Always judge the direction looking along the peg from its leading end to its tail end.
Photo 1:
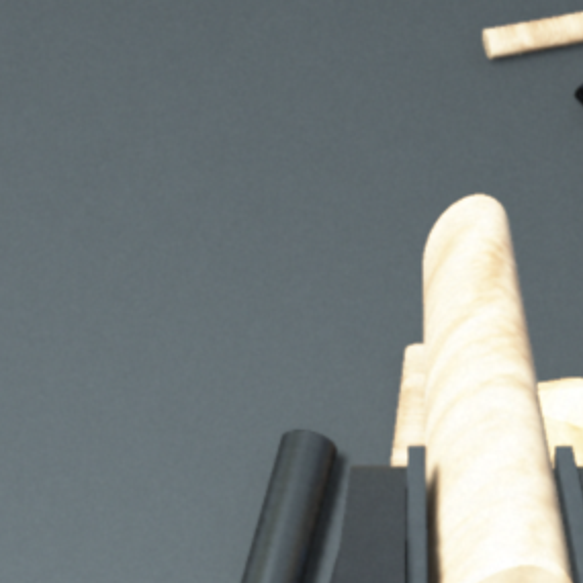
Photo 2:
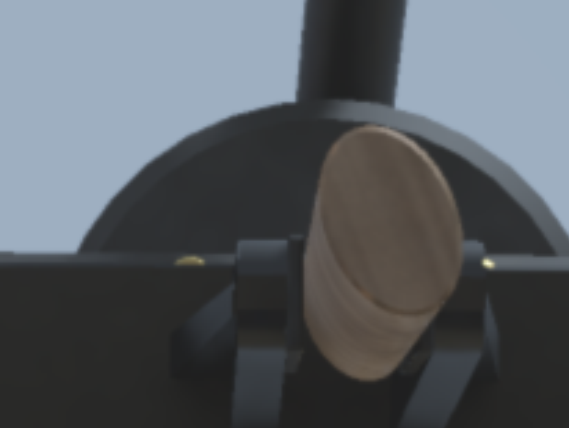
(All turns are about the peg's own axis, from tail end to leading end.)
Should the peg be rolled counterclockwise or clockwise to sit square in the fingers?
Clockwise
